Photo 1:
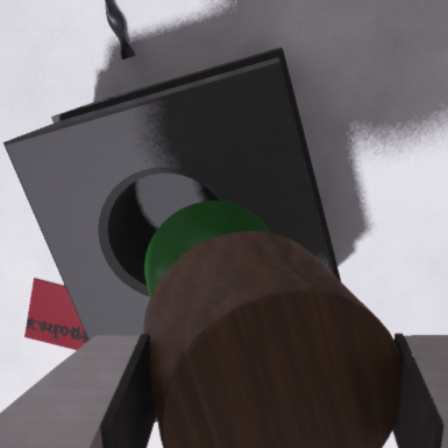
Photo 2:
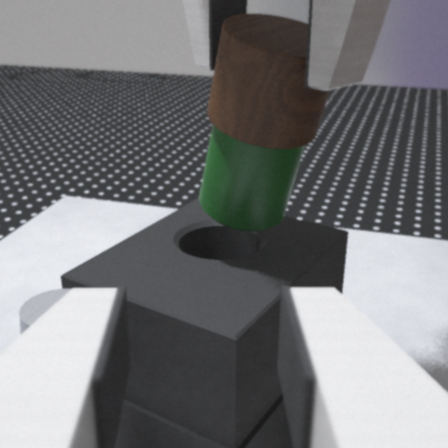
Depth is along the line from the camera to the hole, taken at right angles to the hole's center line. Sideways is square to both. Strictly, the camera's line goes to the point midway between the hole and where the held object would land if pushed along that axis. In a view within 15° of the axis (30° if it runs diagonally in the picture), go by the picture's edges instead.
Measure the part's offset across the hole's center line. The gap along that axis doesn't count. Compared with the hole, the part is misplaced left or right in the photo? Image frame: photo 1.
Right
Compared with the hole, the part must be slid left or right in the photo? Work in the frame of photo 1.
Left
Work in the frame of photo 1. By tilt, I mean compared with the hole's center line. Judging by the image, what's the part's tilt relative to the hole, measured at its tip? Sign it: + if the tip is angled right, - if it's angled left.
-14.0°
